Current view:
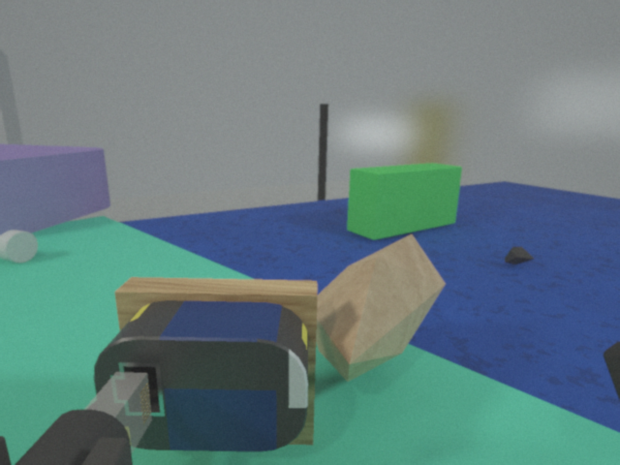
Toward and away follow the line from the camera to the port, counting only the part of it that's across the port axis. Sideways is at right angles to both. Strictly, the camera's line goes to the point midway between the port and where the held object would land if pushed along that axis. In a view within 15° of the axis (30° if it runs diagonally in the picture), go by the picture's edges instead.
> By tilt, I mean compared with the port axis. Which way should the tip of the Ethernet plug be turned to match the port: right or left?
Left

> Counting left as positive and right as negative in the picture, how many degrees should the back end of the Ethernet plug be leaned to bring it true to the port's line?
-2.5°

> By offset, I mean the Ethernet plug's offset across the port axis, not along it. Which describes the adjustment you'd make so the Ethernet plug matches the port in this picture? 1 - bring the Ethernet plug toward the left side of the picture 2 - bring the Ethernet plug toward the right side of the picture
2

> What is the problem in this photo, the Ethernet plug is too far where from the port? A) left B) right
A

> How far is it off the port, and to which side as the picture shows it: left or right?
0.7 mm to the left

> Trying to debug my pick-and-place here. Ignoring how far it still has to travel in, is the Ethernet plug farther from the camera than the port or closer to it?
Closer

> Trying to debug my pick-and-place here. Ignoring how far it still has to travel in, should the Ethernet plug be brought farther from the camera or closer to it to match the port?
Farther

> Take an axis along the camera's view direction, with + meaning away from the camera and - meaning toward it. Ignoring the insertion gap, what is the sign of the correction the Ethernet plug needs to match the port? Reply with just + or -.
+
